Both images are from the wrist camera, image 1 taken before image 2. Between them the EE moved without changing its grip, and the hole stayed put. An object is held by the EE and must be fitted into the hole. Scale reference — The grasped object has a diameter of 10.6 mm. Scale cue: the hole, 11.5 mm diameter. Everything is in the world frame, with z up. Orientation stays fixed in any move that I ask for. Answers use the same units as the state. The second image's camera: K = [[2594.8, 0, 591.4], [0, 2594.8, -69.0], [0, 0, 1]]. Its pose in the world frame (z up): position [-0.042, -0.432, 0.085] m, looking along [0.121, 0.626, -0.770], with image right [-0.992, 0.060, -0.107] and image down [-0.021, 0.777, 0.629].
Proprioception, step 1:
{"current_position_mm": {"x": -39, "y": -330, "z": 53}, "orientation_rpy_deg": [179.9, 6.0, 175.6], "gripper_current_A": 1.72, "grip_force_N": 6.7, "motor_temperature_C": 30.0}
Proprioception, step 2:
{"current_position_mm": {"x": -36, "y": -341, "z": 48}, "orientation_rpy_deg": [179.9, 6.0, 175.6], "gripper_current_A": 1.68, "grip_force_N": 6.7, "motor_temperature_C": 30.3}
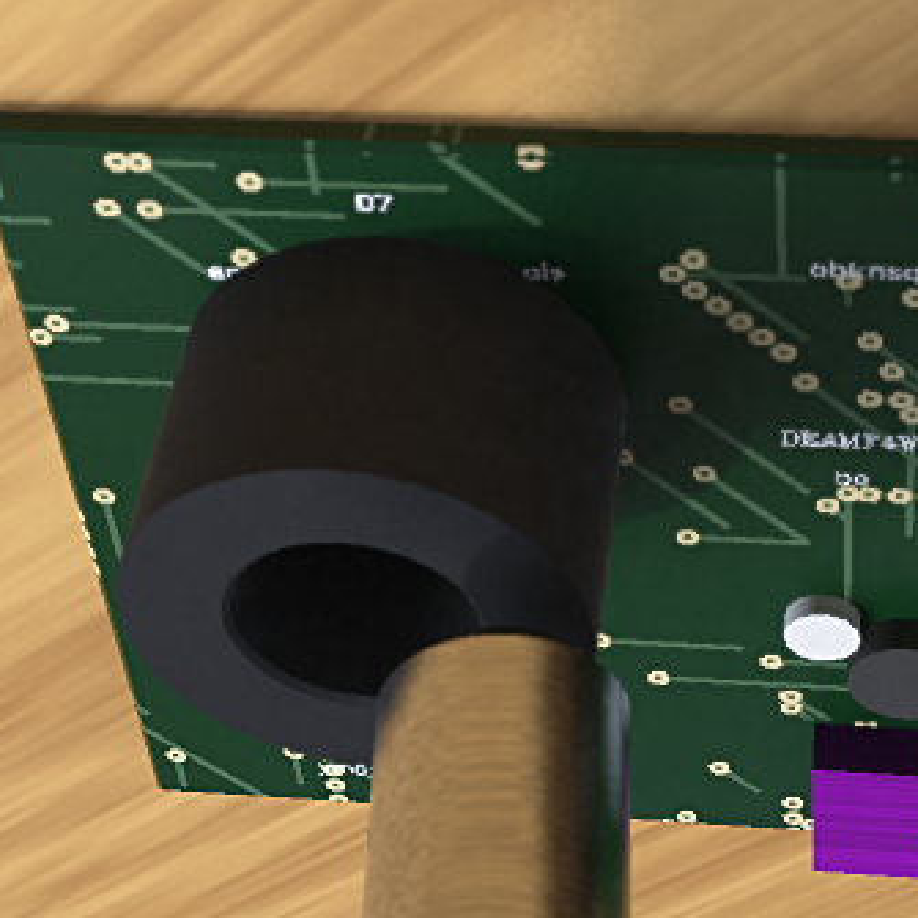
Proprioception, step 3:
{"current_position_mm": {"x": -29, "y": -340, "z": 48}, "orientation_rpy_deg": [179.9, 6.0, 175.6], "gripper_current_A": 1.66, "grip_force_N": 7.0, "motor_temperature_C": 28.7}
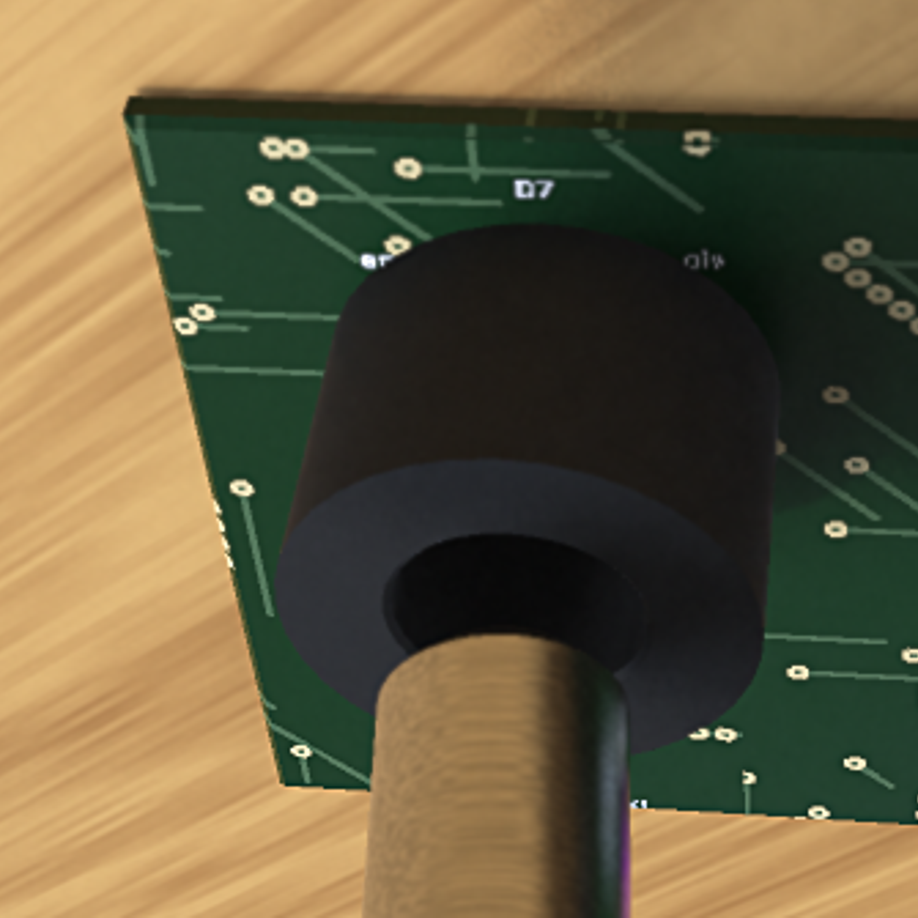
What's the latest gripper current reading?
1.66 A

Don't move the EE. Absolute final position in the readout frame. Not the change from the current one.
{"x": -29, "y": -340, "z": 48}

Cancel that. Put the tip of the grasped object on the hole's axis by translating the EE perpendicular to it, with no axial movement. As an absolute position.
{"x": -29, "y": -339, "z": 48}

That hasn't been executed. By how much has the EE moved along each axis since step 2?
{"x": 7, "y": 1, "z": 0}
